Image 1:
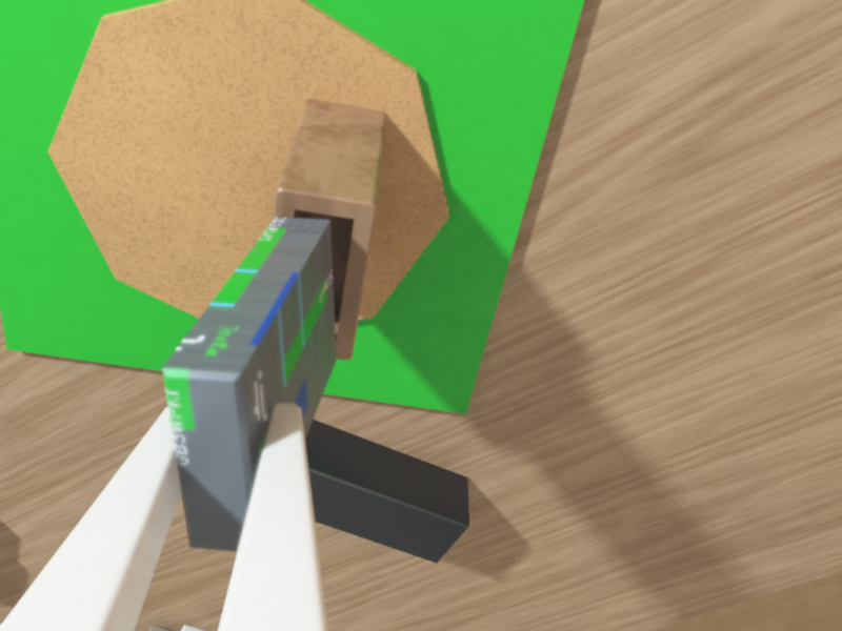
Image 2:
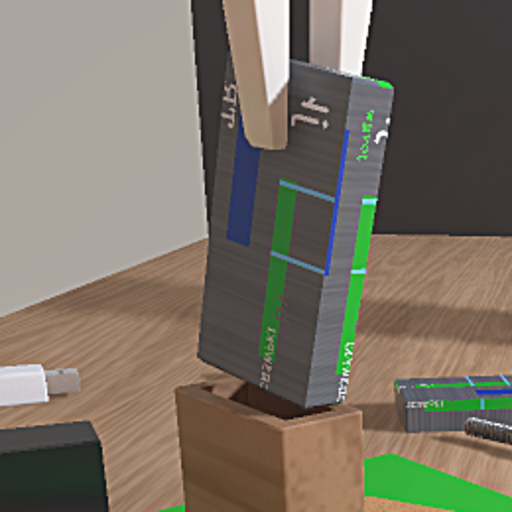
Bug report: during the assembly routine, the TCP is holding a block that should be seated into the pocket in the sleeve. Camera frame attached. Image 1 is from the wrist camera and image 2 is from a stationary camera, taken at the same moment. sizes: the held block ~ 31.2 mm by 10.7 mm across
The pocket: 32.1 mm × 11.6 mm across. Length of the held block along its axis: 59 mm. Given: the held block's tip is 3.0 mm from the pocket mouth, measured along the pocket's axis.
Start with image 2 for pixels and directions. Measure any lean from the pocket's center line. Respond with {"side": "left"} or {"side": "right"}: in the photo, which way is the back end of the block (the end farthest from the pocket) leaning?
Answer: {"side": "right"}

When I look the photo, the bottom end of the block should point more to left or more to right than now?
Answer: right

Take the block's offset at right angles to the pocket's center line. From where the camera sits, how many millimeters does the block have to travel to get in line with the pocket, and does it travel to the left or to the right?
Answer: 1 mm, to the left

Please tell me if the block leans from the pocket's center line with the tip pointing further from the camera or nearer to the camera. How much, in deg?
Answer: further, 3°

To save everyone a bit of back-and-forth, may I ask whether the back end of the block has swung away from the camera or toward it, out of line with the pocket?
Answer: Toward

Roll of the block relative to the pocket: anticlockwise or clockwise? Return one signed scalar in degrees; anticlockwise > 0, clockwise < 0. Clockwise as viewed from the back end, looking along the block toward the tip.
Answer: 10

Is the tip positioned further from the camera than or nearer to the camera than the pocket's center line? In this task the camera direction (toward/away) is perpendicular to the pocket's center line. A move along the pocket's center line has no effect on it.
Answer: further

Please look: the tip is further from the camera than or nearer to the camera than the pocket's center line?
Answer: further
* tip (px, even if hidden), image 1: x=308, y=289
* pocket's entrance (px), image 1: x=316, y=281
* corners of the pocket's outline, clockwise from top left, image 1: x=294, y=209, x=354, y=219, x=335, y=346, x=281, y=338
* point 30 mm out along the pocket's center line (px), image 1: x=296, y=378
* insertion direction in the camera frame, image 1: [0.02, -0.60, 0.80]
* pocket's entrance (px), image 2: x=264, y=398
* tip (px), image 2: x=269, y=382
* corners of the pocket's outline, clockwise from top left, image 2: x=198, y=387, x=247, y=378, x=336, y=409, x=285, y=420
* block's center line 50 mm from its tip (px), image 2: x=303, y=116
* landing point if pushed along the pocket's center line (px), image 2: x=269, y=397
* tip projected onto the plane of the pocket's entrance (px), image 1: x=309, y=281
